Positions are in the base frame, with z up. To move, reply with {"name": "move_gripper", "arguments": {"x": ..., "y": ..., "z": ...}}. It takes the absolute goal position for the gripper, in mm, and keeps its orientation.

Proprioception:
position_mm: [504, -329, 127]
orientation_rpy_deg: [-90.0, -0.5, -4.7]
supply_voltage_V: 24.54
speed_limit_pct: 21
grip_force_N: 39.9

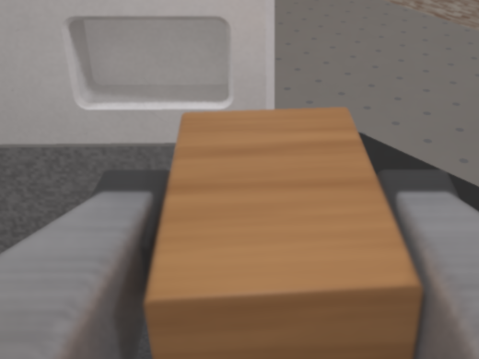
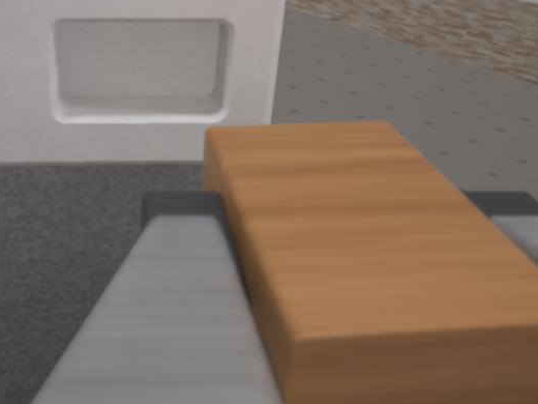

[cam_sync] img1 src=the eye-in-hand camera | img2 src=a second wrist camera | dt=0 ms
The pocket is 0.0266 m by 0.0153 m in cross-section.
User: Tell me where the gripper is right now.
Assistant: [504, -329, 127]
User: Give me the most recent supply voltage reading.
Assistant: 24.54 V
